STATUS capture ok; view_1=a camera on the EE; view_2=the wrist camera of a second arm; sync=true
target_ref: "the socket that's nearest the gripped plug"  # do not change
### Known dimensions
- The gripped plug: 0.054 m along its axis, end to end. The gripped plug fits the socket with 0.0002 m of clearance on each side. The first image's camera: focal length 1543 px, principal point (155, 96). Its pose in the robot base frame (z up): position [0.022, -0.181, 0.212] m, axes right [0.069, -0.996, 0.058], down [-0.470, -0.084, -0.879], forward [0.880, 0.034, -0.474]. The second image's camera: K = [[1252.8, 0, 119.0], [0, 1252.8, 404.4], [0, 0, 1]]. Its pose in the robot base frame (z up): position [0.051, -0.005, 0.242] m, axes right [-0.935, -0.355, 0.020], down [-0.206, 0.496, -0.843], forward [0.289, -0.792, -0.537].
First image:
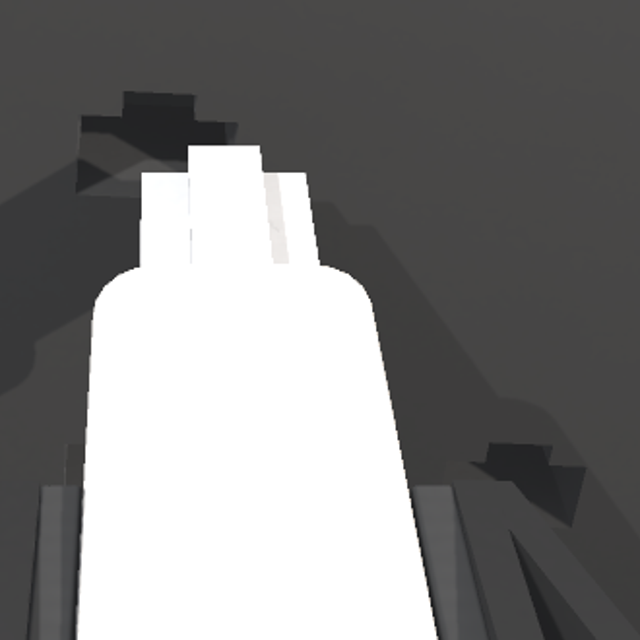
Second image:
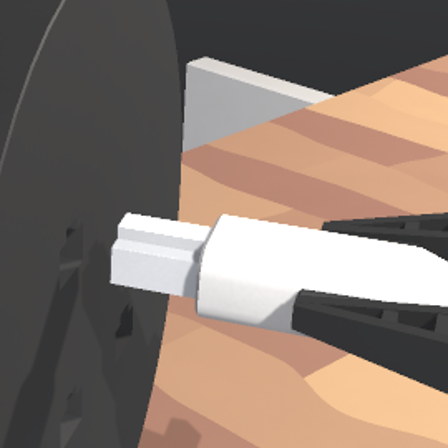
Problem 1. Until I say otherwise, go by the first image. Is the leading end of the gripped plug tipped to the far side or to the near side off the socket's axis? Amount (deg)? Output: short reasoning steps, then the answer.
If it were straight, the gripped plug would be seen about 33° from end-on
It's seen about 34° from end-on
Its back end leans 34 - 33 = 1° to the far side, so its leading end points to the near side
Final answer: 1° to the near side
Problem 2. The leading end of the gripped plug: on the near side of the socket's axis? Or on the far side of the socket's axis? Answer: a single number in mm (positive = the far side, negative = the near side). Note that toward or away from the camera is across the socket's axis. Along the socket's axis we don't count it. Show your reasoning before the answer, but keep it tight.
The first image: leading end at (222, 209), socket at (155, 159)
The second image: leading end at (120, 249), socket at (71, 255)
Let g be the gap along the axis, d the offset away from the first image's camera, and s the offset to the right in the first image
s ≈ 4.8 mm
In the first image it looks 3.6 mm out along the axis: 0.51 g + 0.86 d - 0.03 s = 3.6
In the second image it looks 7.8 mm out along the axis: 0.96 g + 0.16 d + 0.24 s = 7.8
Solving: g = 6.9 mm, d = 0.3 mm
Final answer: +0.3
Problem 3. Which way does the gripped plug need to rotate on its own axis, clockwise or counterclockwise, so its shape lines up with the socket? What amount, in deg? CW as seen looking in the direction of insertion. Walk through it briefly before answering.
Across its leading end, its midline runs from (141, 209) to (302, 209)
Matched to the socket, that would run from (141, 205) to (302, 213)
So it's rolled about 3° counterclockwise
Final answer: 3° clockwise
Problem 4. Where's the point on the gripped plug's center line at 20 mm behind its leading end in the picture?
(234, 394)
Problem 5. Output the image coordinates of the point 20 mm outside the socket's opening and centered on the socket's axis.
(155, 316)
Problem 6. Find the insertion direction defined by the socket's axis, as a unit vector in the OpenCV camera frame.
[0.00, -0.47, 0.88]
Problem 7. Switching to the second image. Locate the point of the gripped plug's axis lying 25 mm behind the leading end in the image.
(268, 275)
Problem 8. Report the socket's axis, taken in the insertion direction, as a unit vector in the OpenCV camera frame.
[-0.96, -0.17, 0.23]
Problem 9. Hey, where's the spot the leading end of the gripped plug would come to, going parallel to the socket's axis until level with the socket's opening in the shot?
(80, 243)
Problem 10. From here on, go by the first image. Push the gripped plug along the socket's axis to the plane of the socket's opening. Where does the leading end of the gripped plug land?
(218, 160)
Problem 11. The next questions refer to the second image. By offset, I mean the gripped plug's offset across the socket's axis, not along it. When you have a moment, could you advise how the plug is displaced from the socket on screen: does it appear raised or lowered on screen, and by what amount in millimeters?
Raised, 2.3 mm
